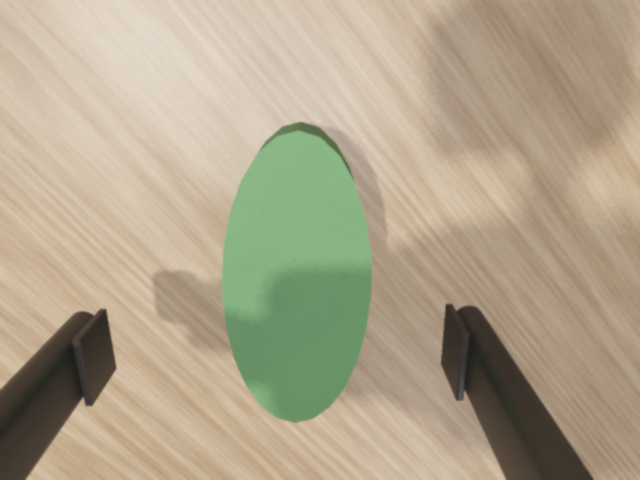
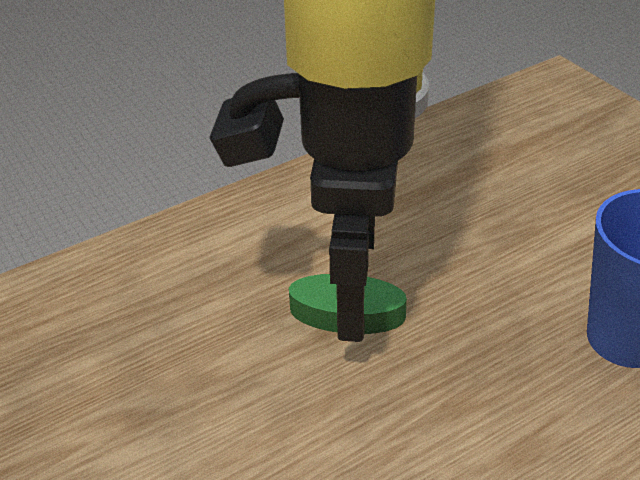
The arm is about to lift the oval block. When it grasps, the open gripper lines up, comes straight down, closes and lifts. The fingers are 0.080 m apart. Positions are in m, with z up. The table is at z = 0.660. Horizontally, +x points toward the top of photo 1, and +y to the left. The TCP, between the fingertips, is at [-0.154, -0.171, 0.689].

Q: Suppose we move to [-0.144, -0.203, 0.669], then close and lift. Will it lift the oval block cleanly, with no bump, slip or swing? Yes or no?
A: No

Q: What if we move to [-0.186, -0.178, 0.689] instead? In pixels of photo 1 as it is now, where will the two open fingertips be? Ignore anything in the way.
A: [155, 442] and [458, 437]

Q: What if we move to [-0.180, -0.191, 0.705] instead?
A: [187, 471] and [533, 465]
